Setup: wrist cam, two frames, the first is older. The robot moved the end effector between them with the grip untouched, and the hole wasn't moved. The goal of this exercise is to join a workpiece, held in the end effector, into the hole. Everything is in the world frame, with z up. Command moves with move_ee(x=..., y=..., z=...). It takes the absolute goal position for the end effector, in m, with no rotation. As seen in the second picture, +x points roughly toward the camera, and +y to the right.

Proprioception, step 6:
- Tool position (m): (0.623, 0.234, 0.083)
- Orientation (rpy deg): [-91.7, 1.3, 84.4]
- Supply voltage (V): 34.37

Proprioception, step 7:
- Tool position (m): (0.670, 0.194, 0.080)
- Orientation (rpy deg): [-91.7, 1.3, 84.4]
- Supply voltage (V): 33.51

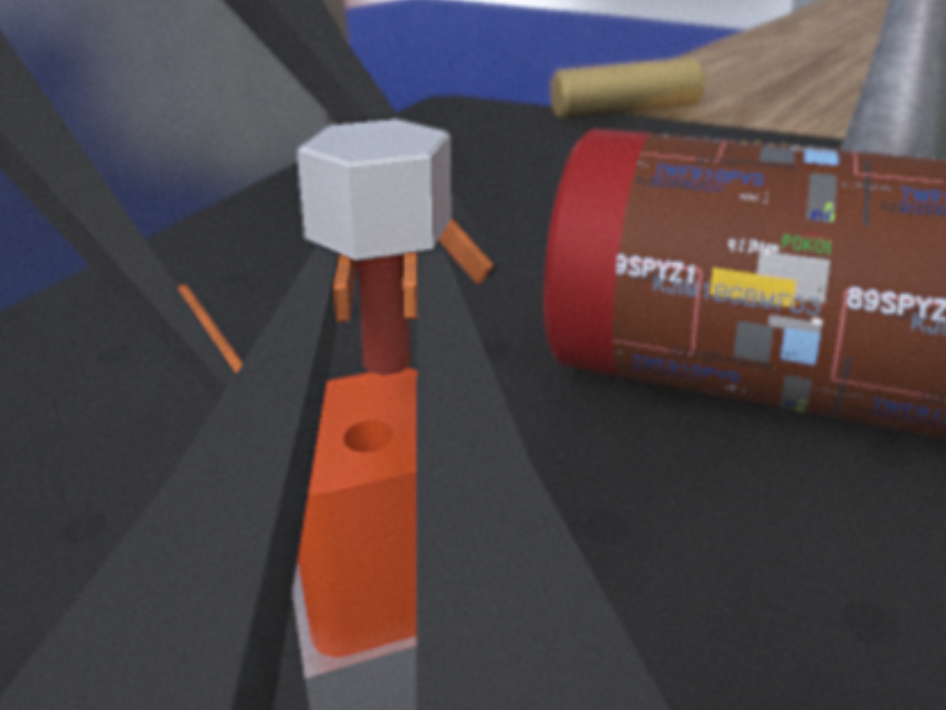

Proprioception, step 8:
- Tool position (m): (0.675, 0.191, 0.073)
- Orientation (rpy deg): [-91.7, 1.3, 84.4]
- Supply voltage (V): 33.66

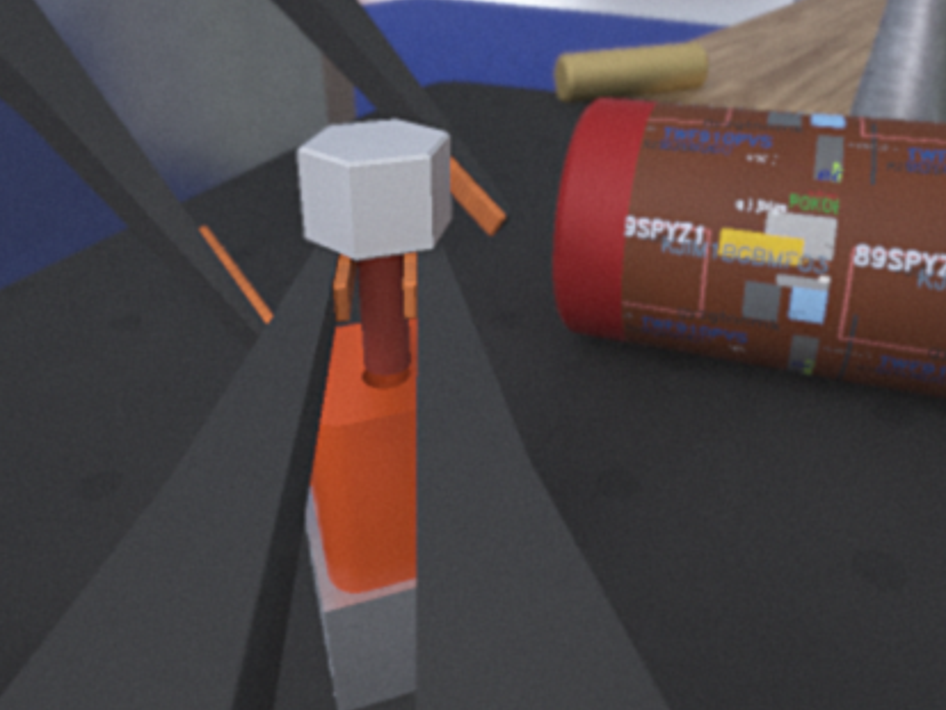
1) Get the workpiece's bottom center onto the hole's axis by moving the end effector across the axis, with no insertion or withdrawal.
move_ee(x=0.676, y=0.191, z=0.073)
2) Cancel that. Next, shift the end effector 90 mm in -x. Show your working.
Now at (0.675, 0.191, 0.073)
Move by (-0.090, 0.000, 0.000)
x: 0.675 - 0.090 = 0.585
y: 0.191 + 0.000 = 0.191
z: 0.073 + 0.000 = 0.073
=> move_ee(x=0.585, y=0.191, z=0.073)
